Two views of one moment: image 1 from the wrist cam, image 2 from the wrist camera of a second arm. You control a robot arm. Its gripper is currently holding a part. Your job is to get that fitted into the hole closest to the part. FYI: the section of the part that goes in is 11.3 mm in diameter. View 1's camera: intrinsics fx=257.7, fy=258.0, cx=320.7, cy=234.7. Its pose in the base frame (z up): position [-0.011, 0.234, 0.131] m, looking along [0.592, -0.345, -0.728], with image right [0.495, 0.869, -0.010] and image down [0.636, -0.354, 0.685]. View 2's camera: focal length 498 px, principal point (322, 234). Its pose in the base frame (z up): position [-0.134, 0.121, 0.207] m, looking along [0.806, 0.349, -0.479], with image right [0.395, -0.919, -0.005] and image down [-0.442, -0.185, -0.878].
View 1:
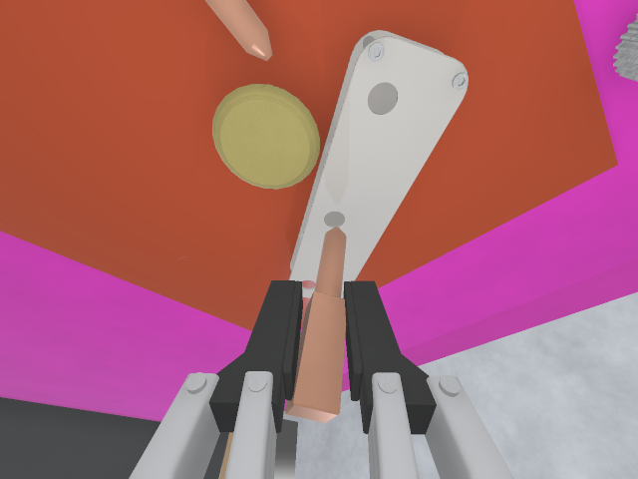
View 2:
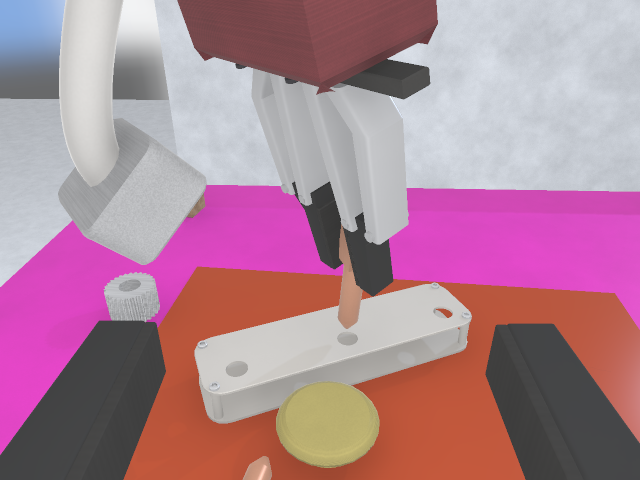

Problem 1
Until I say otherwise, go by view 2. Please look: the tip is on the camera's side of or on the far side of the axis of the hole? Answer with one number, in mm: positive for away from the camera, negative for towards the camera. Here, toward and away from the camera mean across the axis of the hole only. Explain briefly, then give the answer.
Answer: View 2: tip at (346, 326), hole at (347, 338)
View 1: tip at (336, 228), hole at (334, 219)
Let g be the gap along the axis, d the offset away from view 2's camera, and s the offset to the right in view 2
s ≈ -0.6 mm
In view 2 it looks 6.3 mm out along the axis: 0.76 g + 0.65 d = 6.3
In view 1 it looks 1.0 mm across the axis (right is positive): 0.71 d - 0.7 s = 1.0
Solving: g = 7.6 mm, d = 0.8 mm
Answer: +0.8
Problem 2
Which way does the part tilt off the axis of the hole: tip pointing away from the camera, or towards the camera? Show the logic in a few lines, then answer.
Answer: If it were straight, the part would be seen about 51° from end-on
It's seen about 45° from end-on
Its rear end leans 51 - 45 = 6° towards the camera, so its tip points away from the camera
Answer: Away
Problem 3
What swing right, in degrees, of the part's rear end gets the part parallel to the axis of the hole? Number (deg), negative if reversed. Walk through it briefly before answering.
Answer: Tip at (346, 326)
30 mm back along its center line: (352, 285)
If it were straight, that would be at (347, 281)
The difference has a component of 4.6 px right
At about 1.92 px/mm, that's 4.6 / 1.92 = 2.4 mm
Its rear end leans asin(2.4 / 30) = 5° that way, so its tip points left
Answer: -5
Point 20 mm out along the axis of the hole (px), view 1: (335, 245)
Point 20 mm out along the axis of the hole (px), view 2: (348, 309)
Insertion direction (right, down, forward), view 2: [0.00, 0.88, 0.48]
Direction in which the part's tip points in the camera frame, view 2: [-0.07, 0.82, 0.57]
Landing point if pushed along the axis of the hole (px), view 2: (346, 337)
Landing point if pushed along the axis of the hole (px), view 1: (336, 219)
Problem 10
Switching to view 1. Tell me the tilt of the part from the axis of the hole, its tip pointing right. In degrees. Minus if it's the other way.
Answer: +7
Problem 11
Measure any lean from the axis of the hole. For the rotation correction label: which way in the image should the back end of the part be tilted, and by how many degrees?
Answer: Right, 7°
